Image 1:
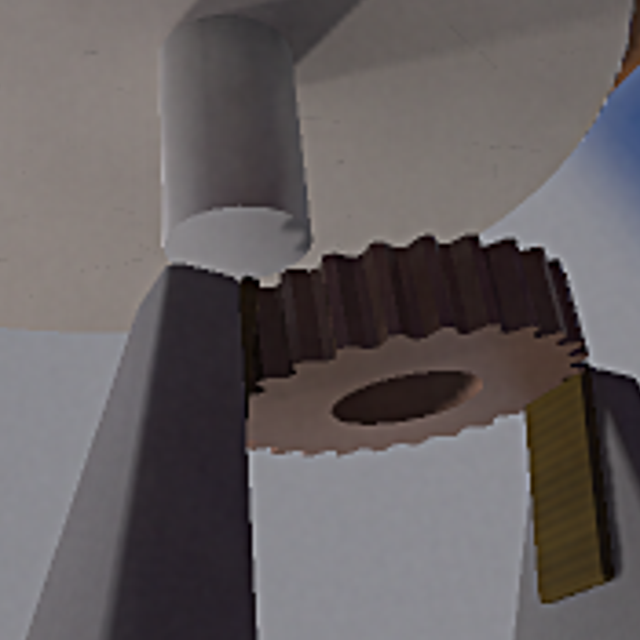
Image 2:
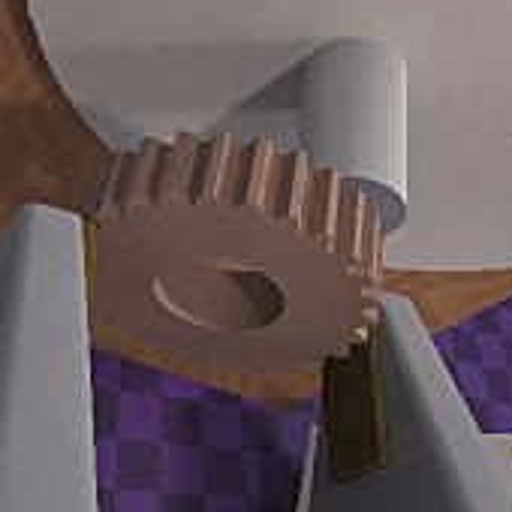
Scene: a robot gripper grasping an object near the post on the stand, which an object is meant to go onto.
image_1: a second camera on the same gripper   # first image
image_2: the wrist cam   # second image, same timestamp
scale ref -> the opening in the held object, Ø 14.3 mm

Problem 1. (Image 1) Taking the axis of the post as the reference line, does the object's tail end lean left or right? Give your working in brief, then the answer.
Leading end at (391, 317)
10 mm back along its center line: (411, 417)
If it were straight, that would be at (406, 415)
The difference has a component of 5.1 px right
At about 10.92 px/mm, that's 5.1 / 10.92 = 0.5 mm
Its tail end leans asin(0.5 / 10) = 3° that way, so its leading end points left
So: right

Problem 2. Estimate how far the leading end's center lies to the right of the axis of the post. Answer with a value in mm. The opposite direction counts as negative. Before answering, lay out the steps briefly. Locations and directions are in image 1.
Leading end at (391, 317), post at (239, 245)
Gap along the axis ≈ 7.8 mm
Pushed straight on, it lands at (381, 248)
Its miss has a component of 141.3 px right
Scale that way ≈ 10.34 px/mm
Offset = 141.3 / 10.34 = 13.7 mm
So: 13.7

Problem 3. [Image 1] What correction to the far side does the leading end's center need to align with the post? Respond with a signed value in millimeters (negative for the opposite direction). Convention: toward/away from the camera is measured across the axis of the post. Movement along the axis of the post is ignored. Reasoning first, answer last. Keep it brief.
Image 1: leading end at (391, 317), post at (239, 245)
Image 2: leading end at (231, 235), post at (349, 210)
Let g be the gap along the axis, d the offset away from image 1's camera, and s the offset to the right in image 1
s ≈ 13.7 mm
In image 1 it looks 8.0 mm out along the axis: 0.86 g + 0.5 d - 0.04 s = 8.0
In image 2 it looks 3.4 mm out along the axis: 0.82 g - 0.56 d - 0.07 s = 3.4
Solving: g = 7.8 mm, d = 3.7 mm
So: -3.7

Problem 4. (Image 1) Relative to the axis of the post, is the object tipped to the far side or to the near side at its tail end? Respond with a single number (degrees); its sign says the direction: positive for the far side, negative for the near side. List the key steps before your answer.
If it were straight, the object would be seen about 65° from end-on
It's seen about 69° from end-on
Its tail end leans 69 - 65 = 4° to the far side, so its leading end points to the near side
So: 4

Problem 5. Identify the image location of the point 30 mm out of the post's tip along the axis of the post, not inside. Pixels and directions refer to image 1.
(260, 564)

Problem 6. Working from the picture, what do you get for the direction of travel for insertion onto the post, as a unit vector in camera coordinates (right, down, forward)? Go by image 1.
[-0.15, -0.86, 0.49]

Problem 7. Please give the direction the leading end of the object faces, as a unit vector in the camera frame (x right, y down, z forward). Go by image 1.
[-0.19, -0.88, 0.43]

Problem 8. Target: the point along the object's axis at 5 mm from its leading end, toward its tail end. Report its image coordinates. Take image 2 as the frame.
(223, 271)

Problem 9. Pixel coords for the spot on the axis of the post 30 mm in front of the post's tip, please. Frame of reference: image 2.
(338, 455)

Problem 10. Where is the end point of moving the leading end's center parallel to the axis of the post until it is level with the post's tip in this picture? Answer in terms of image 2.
(239, 180)
